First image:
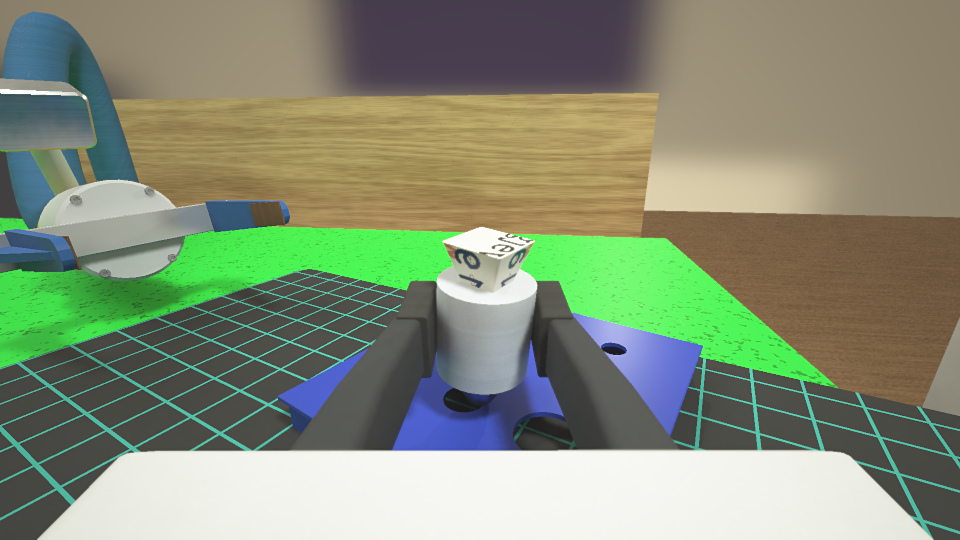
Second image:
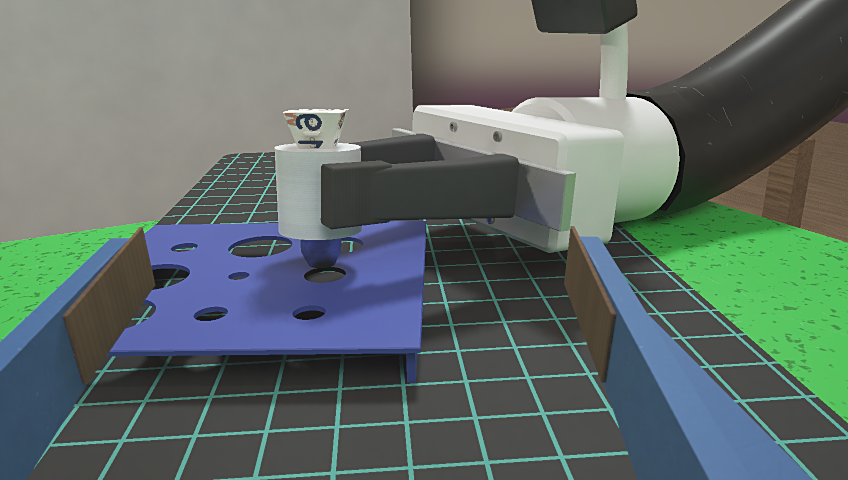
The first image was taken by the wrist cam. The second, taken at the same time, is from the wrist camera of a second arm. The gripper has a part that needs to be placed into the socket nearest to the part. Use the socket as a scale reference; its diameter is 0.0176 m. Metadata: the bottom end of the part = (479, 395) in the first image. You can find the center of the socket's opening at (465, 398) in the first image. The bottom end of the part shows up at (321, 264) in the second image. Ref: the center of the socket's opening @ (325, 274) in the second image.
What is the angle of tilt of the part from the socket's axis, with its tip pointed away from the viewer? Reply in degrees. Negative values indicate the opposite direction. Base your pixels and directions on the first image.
4

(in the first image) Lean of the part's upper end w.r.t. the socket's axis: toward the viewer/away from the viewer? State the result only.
toward

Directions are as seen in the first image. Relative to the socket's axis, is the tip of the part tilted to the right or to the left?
left

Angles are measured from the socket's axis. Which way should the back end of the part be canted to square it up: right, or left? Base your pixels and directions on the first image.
It should be canted left.

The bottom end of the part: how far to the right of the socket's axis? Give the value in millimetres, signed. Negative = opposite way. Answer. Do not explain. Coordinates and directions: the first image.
6

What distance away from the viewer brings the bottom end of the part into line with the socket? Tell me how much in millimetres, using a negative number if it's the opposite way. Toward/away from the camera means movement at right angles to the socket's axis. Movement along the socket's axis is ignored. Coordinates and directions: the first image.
2

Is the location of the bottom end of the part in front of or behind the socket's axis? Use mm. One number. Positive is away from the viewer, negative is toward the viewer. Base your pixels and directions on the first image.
-2
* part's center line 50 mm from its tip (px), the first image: (487, 281)
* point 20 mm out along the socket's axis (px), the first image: (464, 354)
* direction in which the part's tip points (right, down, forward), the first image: [-0.06, 0.92, 0.40]
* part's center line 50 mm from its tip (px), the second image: (318, 147)
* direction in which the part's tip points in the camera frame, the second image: [-0.01, 0.97, 0.25]
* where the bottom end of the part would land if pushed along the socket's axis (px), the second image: (322, 269)
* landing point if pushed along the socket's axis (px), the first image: (479, 400)

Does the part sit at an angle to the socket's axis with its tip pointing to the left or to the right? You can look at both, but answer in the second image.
left
